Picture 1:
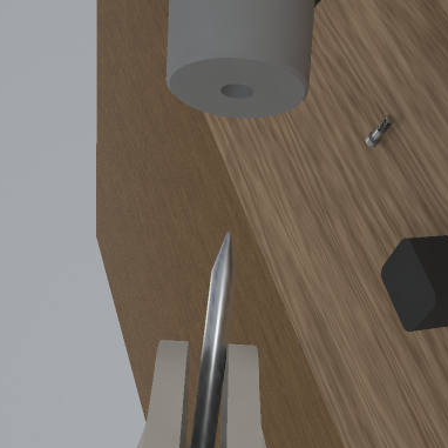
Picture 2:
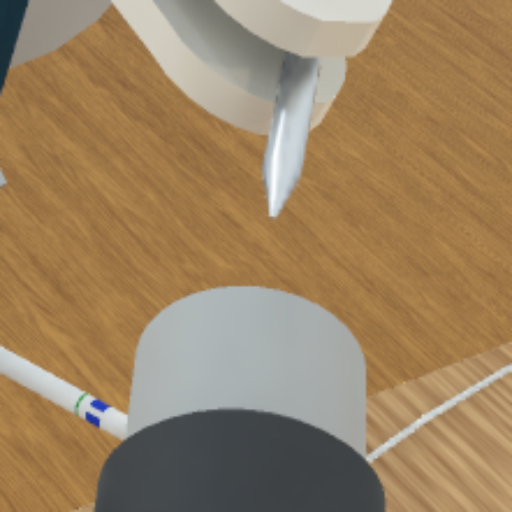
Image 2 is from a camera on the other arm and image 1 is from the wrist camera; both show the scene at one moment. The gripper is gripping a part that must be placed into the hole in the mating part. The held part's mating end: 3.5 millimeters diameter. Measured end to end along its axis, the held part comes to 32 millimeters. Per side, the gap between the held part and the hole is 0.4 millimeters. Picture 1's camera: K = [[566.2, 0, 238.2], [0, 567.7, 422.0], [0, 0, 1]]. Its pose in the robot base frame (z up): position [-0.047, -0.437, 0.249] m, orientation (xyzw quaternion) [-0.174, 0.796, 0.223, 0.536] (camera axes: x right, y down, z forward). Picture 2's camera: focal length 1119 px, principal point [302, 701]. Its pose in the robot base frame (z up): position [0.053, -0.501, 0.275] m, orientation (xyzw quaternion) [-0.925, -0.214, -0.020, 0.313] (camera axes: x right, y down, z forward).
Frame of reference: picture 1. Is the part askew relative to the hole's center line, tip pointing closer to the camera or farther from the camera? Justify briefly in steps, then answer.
If it were straight, the part would be seen about 80° from end-on
It's seen about 84° from end-on
Its tail end leans 84 - 80 = 4° farther from the camera, so its tip points closer to the camera
Answer: Closer

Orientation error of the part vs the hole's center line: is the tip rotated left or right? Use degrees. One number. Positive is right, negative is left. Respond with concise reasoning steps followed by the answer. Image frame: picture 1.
Tip at [229, 232]
20 mm back along its center line: [210, 380]
If it were straight, that would be at [221, 382]
The difference has a component of 10.4 px left
At about 7.17 px/mm, that's 10.4 / 7.17 = 1.5 mm
Its tail end leans asin(1.5 / 20) = 4° that way, so its tip points right
Answer: 4

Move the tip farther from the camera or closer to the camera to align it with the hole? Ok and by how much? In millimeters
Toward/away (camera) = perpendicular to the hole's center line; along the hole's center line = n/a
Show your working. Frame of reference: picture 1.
Picture 1: tip at [229, 232], hole at [237, 91]
Picture 2: tip at [272, 218], hole at [251, 370]
Let g be the gap along the axis, d the offset away from picture 1's camera, and s the offset to the right in picture 1
s ≈ 0.0 mm
In picture 1 it looks 16.2 mm out along the axis: 0.93 g + 0.38 d = 16.2
In picture 2 it looks 0.9 mm across the axis (right is positive): 0.92 d - 0.4 s = 0.9
Solving: g = 17.0 mm, d = 1.0 mm
Answer: 1.0 mm closer
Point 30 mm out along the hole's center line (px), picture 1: [224, 330]
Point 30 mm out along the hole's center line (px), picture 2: [268, 110]
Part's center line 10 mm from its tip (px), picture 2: [288, 135]
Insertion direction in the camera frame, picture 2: [-0.03, 0.90, -0.43]
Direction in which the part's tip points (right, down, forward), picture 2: [-0.13, 0.91, -0.40]
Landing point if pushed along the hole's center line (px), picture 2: [263, 374]
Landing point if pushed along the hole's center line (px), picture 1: [236, 94]
